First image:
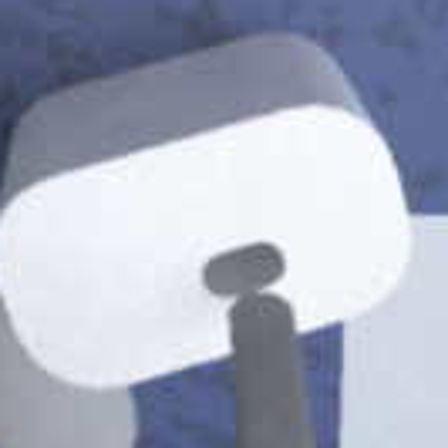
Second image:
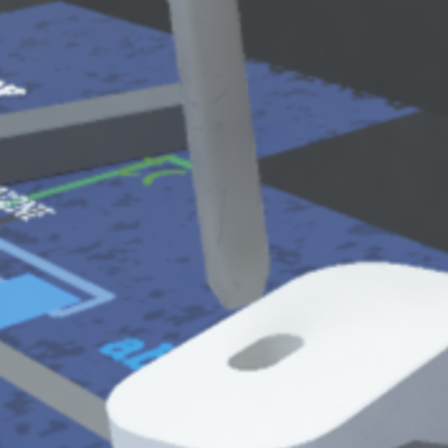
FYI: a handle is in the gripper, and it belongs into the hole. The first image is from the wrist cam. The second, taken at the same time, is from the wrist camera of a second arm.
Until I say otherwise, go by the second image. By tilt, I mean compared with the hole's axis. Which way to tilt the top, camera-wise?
Toward the camera.
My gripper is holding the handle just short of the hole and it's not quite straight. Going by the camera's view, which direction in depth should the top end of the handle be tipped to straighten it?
Toward the camera
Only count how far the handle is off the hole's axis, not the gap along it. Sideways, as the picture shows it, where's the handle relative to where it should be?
Too far left
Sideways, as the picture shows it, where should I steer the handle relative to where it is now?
Further right
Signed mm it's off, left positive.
2.3 mm
